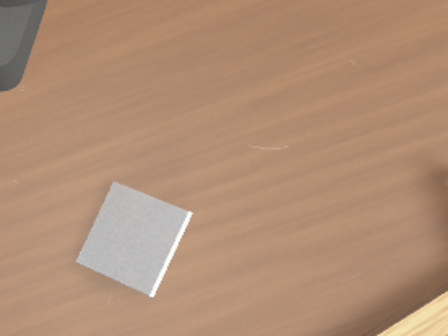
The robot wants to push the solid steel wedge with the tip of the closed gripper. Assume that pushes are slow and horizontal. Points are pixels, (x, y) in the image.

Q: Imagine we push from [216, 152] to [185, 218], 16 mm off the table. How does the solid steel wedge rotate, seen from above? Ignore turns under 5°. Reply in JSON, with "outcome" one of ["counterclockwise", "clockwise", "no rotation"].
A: {"outcome": "clockwise"}
